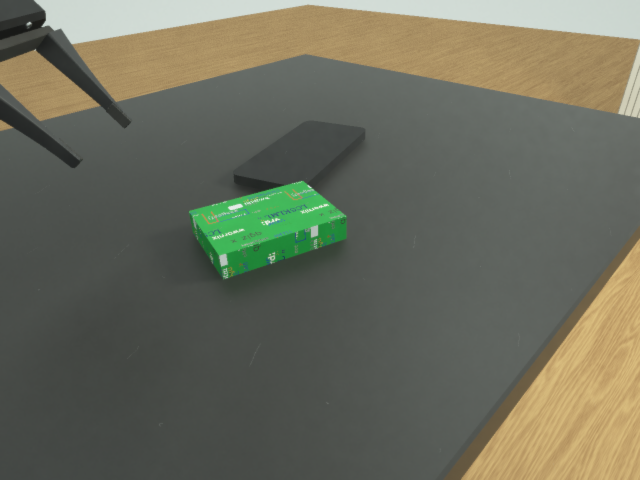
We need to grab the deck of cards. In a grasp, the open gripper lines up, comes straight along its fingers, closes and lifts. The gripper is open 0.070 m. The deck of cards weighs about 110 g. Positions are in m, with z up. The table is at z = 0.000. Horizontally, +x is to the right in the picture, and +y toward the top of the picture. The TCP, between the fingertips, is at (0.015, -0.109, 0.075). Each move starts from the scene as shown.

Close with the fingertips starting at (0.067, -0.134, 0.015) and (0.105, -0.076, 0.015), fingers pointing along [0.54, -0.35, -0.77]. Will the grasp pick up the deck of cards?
No

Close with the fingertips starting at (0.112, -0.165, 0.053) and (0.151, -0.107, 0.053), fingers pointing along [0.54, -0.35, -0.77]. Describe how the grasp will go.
The fingers miss it, and close on air.

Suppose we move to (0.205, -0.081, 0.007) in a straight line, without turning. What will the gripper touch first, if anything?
The deck of cards

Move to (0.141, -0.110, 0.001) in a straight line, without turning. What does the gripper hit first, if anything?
The deck of cards

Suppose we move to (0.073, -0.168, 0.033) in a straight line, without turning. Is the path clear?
Yes
